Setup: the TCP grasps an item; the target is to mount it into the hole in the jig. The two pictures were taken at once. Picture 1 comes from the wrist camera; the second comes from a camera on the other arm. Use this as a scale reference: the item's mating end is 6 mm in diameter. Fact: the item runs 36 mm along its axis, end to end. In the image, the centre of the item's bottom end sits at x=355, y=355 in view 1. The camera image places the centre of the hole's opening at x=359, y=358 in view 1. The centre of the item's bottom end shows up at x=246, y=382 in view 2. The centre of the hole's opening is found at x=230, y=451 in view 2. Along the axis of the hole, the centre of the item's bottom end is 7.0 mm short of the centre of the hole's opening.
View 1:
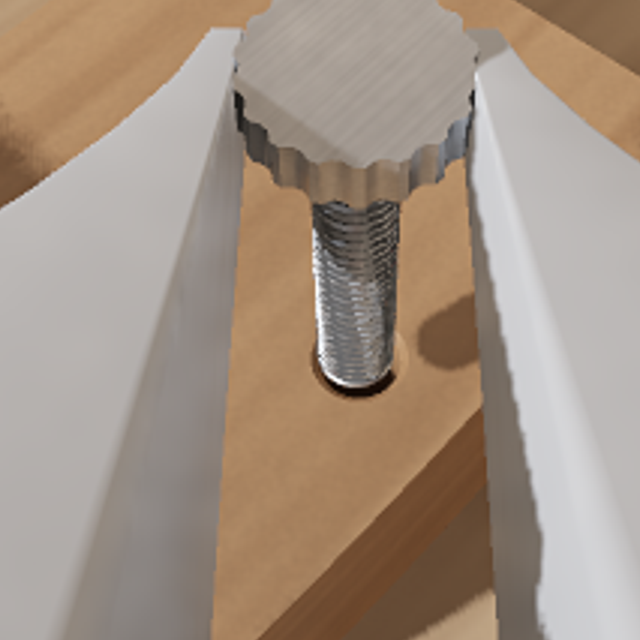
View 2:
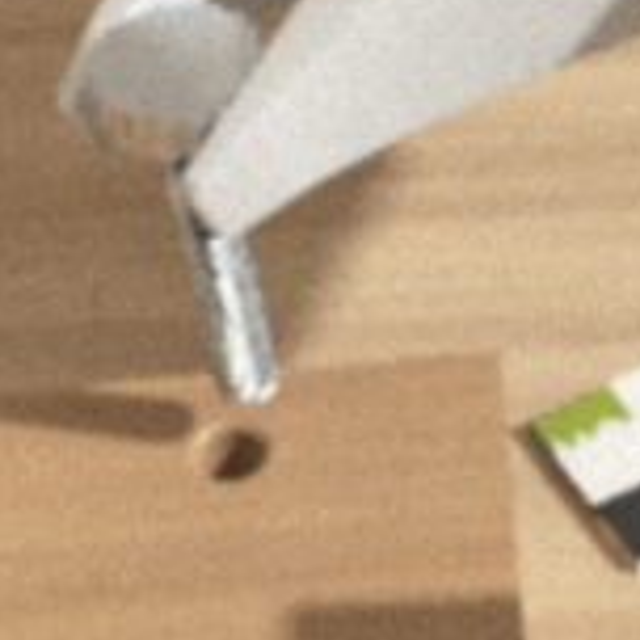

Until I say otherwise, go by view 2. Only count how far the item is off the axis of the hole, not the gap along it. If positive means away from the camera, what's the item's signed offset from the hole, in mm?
+1.5 mm
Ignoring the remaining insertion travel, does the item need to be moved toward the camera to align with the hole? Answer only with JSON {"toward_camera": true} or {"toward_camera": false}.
{"toward_camera": true}
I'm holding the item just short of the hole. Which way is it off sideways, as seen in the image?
Right.
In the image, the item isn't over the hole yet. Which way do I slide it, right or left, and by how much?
Left, 3.1 mm
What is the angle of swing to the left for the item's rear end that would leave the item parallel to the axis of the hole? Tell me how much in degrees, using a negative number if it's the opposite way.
0
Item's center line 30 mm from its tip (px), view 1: x=356, y=125
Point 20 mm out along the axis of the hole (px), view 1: x=360, y=230
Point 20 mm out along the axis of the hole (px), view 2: x=192, y=295
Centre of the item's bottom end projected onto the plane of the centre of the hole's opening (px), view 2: x=258, y=433
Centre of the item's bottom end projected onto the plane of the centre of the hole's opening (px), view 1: x=355, y=394
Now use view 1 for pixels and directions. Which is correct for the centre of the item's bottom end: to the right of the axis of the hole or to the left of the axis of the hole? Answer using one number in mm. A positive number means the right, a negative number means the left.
-0.3
